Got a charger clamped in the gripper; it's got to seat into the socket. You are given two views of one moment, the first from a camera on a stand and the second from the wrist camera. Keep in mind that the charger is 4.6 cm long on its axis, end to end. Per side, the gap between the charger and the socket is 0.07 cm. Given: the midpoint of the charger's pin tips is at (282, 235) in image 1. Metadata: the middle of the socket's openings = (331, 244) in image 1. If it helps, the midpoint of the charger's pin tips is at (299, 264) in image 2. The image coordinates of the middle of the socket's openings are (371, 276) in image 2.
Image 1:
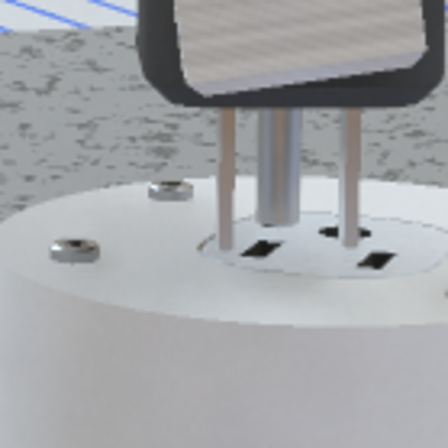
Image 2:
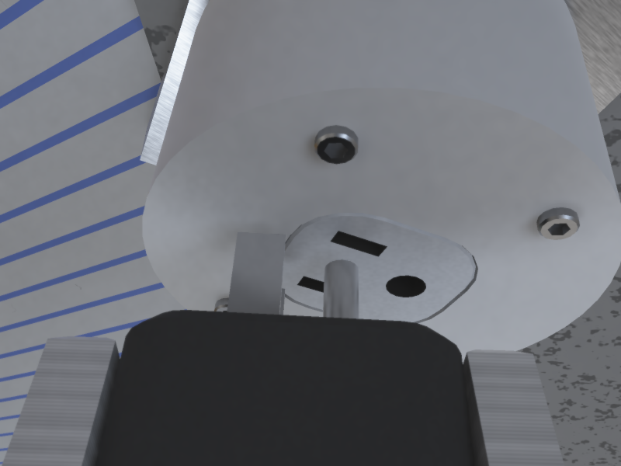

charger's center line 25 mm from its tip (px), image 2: (289, 438)
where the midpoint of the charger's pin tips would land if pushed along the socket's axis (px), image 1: (280, 267)
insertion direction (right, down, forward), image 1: [-0.06, 0.99, 0.13]

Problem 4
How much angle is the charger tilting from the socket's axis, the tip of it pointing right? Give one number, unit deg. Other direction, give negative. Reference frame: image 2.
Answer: -2

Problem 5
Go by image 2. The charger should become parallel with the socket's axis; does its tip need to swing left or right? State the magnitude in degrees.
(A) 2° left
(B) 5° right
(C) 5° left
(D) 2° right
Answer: D

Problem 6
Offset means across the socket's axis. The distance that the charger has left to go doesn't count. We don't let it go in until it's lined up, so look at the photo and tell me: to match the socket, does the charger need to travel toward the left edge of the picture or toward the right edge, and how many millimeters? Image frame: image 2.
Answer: Toward the right edge, 10.4 mm

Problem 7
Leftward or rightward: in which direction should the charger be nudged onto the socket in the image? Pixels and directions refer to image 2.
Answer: Rightward
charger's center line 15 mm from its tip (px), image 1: (284, 93)
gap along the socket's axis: 3.4 mm

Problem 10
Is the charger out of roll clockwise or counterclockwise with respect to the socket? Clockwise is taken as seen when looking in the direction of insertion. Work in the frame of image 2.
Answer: counterclockwise
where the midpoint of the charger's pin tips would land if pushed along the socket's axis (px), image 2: (301, 245)
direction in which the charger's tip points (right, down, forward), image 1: [-0.03, 0.99, 0.10]

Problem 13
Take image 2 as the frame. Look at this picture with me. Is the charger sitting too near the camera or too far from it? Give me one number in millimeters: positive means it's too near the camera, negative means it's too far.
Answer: +6.6 mm

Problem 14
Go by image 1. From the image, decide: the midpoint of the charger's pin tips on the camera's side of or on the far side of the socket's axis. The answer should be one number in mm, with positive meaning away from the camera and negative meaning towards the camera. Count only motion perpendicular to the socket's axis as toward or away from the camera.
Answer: -11.2

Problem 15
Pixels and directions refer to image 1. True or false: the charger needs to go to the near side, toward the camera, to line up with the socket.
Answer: False
